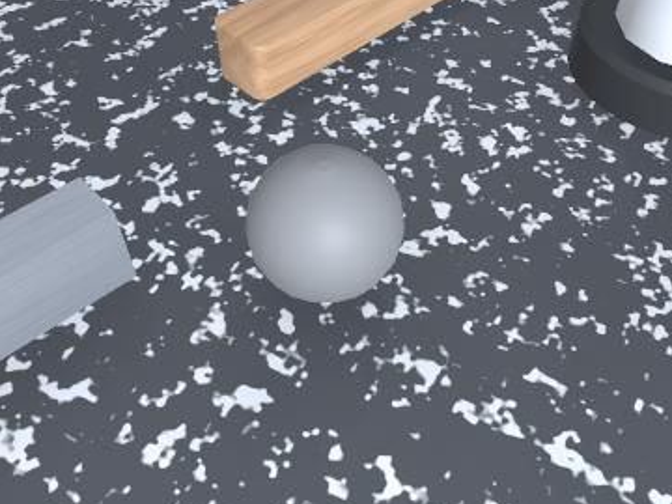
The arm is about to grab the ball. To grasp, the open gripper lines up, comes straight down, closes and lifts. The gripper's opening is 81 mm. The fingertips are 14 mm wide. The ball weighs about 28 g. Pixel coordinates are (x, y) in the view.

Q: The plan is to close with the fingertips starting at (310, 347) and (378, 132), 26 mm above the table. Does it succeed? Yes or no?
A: Yes
